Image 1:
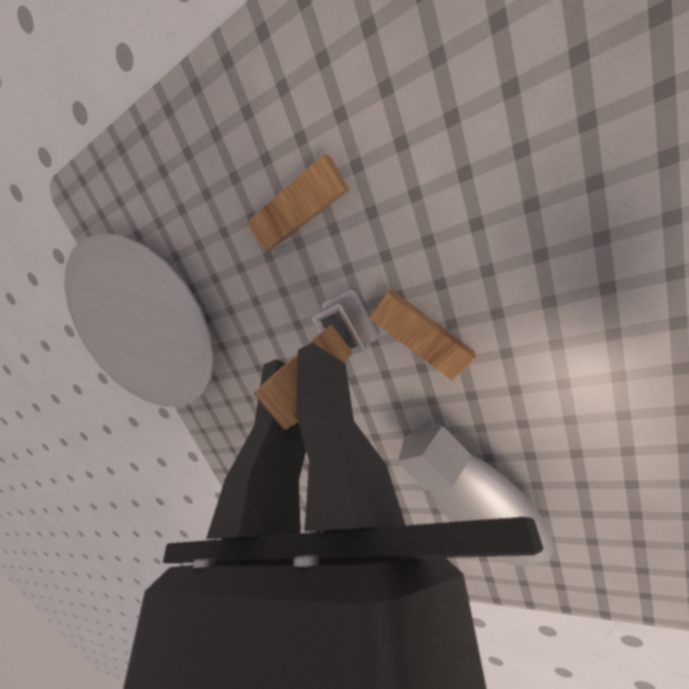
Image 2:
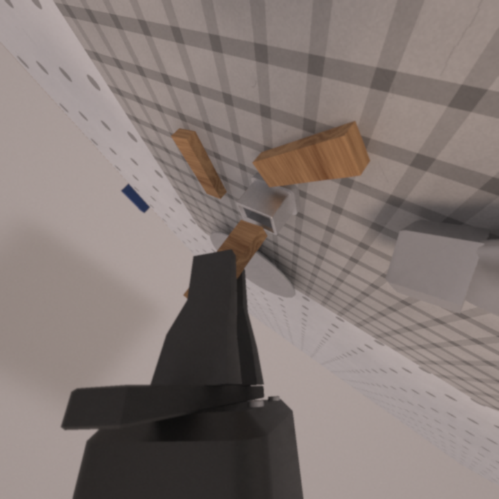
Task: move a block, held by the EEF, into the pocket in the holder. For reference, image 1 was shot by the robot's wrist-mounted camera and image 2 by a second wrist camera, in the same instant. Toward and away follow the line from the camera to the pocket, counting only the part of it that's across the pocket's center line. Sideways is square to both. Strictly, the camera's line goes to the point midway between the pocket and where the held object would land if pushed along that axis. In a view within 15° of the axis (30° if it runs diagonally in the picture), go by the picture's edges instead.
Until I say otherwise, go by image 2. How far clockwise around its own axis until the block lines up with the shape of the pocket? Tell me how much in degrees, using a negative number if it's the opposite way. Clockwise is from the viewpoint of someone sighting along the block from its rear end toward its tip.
11
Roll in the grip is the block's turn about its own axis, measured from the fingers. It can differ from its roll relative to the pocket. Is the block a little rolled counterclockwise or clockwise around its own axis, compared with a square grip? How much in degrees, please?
11° counterclockwise
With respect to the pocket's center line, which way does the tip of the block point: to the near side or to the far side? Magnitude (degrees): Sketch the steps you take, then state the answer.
If it were straight, the block would be seen about 69° from end-on
It's seen about 71° from end-on
Its rear end leans 71 - 69 = 2° to the far side, so its tip points to the near side
Answer: 2° to the near side
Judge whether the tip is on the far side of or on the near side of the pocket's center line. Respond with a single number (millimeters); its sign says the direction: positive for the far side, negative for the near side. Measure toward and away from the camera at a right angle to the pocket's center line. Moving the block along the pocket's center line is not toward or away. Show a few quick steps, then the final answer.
Image 2: tip at (254, 227), pocket at (256, 219)
Image 1: tip at (336, 343), pocket at (337, 334)
Let g be the gap along the axis, d the offset away from image 2's camera, and s the offset to the right in image 2
s ≈ 1.8 mm
In image 2 it looks 4.0 mm out along the axis: 0.92 g + 0.39 d = 4.0
In image 1 it looks 2.1 mm across the axis (right is positive): -0.8 d + 0.6 s = 2.1
Solving: g = 4.9 mm, d = -1.3 mm
Answer: -1.3
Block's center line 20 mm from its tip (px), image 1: (316, 364)
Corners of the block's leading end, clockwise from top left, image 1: (319, 333), (331, 324), (353, 352), (340, 360)
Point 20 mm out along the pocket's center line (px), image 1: (319, 353)
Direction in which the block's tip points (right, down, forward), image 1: [0.36, -0.41, 0.84]
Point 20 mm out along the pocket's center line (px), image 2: (233, 247)
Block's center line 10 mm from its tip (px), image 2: (243, 242)
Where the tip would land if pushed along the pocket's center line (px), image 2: (259, 220)
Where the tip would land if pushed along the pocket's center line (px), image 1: (340, 338)
